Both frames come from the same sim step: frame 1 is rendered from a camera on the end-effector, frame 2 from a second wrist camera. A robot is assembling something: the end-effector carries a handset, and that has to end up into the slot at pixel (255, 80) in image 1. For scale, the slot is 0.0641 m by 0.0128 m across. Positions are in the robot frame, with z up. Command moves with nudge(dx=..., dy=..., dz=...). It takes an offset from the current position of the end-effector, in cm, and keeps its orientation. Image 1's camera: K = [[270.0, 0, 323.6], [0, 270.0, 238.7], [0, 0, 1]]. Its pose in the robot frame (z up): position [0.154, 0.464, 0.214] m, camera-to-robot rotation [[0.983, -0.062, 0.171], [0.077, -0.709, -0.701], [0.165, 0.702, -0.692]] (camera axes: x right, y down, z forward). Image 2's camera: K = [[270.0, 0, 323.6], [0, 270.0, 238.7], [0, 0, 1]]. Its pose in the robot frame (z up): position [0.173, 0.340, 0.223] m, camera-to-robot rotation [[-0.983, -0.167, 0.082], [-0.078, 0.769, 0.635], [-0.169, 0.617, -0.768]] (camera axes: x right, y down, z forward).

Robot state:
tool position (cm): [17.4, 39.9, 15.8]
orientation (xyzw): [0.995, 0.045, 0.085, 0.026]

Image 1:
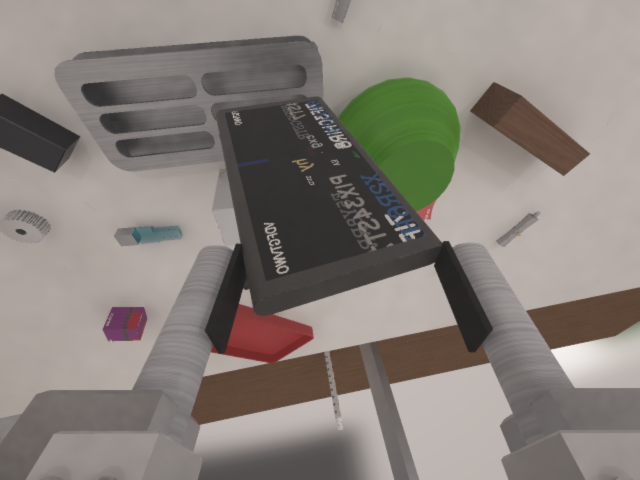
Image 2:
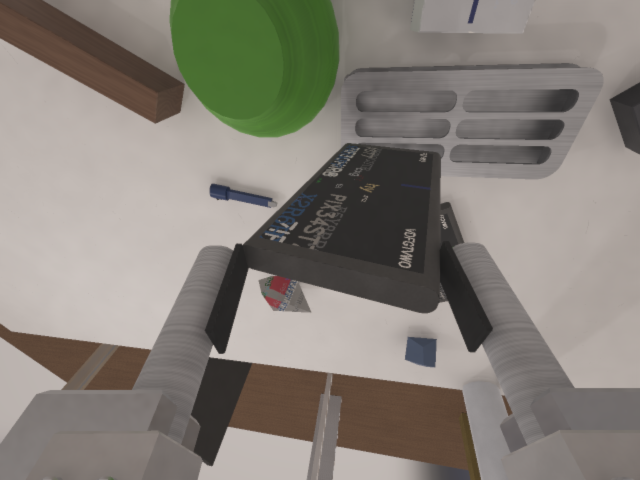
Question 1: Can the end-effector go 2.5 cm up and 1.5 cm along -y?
nudge(dx=0.0, dy=-1.5, dz=2.5)
